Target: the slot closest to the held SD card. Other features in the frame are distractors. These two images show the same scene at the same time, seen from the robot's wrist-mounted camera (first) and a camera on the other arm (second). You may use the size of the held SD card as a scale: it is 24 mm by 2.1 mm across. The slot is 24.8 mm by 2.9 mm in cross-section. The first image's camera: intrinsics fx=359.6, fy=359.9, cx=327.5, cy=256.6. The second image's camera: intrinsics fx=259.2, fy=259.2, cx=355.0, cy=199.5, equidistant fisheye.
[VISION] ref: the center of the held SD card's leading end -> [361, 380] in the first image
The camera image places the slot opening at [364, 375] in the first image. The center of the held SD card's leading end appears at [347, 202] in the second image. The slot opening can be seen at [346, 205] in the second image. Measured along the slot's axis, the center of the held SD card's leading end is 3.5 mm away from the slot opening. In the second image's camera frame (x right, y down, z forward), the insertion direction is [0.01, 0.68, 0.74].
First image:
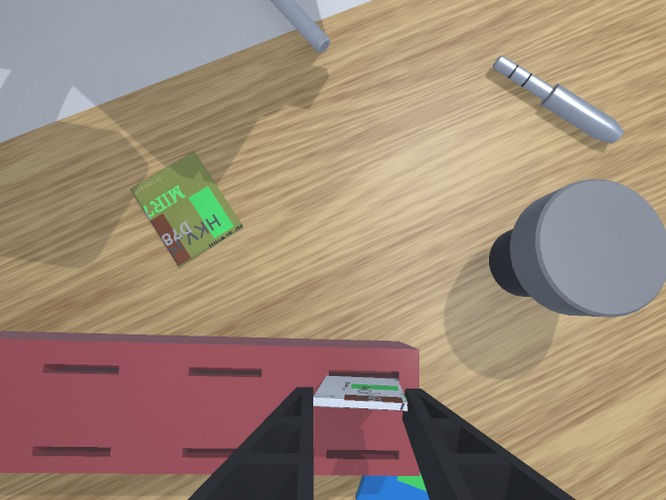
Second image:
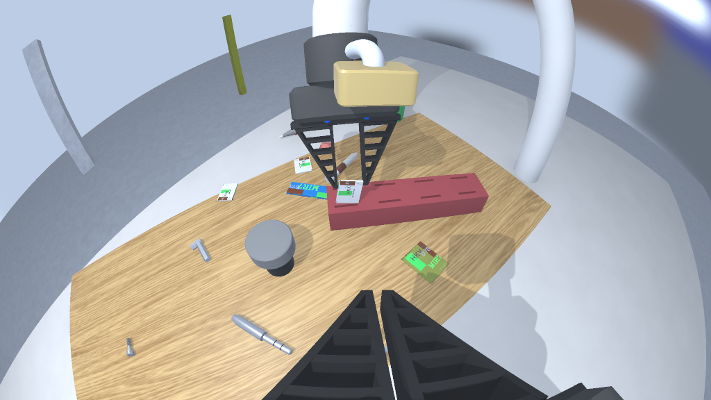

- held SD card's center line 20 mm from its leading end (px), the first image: [360, 393]
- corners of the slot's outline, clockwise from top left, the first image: [328, 370], [399, 371], [399, 380], [328, 378]
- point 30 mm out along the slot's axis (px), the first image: [381, 396]
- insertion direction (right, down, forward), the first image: [-0.05, 0.13, 0.99]
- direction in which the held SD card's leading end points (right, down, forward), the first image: [0.11, 0.15, 0.98]
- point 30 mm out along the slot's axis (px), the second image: [344, 185]
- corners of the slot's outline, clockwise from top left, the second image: [334, 205], [357, 203], [357, 205], [334, 207]
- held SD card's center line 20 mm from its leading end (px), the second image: [349, 189]
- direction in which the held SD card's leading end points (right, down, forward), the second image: [-0.15, 0.68, 0.72]
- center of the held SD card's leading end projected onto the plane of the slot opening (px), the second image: [347, 204]
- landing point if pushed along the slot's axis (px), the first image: [360, 378]
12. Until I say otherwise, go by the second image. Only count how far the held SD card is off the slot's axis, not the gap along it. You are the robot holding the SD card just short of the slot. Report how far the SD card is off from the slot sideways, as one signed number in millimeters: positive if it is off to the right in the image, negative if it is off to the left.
+1.3 mm
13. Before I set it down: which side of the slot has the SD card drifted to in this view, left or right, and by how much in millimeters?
Right, 1.3 millimeters
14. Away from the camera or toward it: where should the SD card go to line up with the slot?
Toward it
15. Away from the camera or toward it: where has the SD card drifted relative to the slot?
Away from it
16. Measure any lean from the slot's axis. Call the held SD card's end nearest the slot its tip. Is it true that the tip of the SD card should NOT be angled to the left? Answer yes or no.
yes
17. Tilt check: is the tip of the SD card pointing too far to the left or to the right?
left
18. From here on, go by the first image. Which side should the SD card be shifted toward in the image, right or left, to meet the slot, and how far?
Right, 1.4 mm
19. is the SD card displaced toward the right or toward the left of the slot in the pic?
toward the left
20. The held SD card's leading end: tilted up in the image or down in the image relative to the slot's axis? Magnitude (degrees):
1° down
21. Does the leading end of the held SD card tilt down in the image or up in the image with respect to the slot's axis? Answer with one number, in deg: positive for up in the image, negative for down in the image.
-1
